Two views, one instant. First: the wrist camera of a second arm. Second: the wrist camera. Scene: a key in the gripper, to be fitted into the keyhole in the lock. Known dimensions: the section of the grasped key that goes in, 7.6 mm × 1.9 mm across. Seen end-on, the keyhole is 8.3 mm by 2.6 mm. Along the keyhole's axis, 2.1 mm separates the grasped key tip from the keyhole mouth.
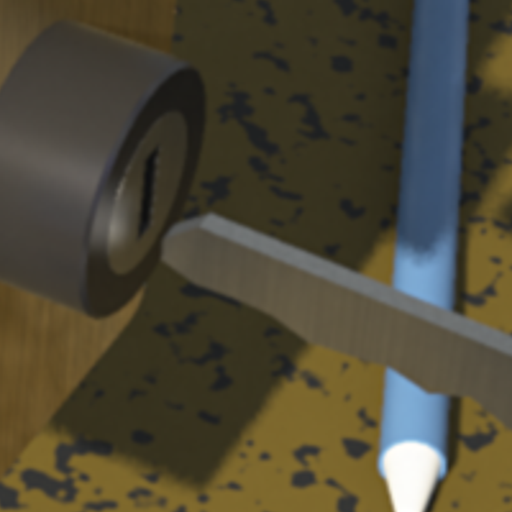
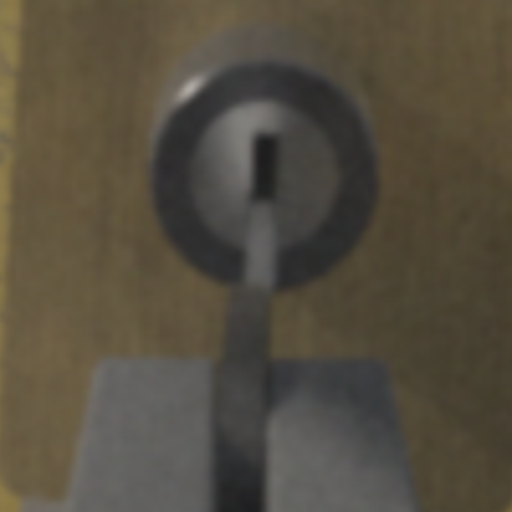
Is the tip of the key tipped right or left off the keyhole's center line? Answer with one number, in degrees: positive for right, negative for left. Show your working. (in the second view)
Tip at (263, 232)
30 mm back along its center line: (253, 389)
If it were straight, that would be at (270, 391)
The difference has a component of 17.0 px left
At about 12.99 px/mm, that's 17.0 / 12.99 = 1.3 mm
Its rear end leans asin(1.3 / 30) = 2° that way, so its tip points right
Answer: 2

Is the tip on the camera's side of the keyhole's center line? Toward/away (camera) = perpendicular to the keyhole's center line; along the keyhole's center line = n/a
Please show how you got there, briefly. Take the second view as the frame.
The second view: tip at (263, 232), keyhole at (264, 177)
The first view: tip at (168, 242), keyhole at (147, 192)
Let g be the gap along the axis, d the offset away from the second view's camera, and s the offset to the right in the second view
s ≈ -0.3 mm
In the second view it looks 4.7 mm out along the axis: 0.35 g + 0.94 d = 4.7
In the first view it looks 2.9 mm out along the axis: 0.95 g + 0.22 d + 0.22 s = 2.9
Solving: g = 2.1 mm, d = 4.2 mm
Answer: No
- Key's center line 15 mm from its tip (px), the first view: (337, 312)
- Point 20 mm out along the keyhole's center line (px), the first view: (381, 280)
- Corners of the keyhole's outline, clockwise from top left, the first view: (159, 142), (151, 224), (136, 242), (144, 159)
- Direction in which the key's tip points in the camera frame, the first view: [-0.88, -0.36, 0.32]
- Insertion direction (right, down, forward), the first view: [-0.90, -0.34, 0.28]
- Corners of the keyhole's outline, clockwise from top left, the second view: (252, 130), (280, 132), (275, 223), (247, 222)
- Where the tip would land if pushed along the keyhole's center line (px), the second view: (263, 223)
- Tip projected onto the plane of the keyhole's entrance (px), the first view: (144, 233)

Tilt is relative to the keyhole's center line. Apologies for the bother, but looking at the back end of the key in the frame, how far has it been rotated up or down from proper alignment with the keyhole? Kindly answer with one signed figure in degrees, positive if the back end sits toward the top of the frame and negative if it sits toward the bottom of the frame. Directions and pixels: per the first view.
-2°
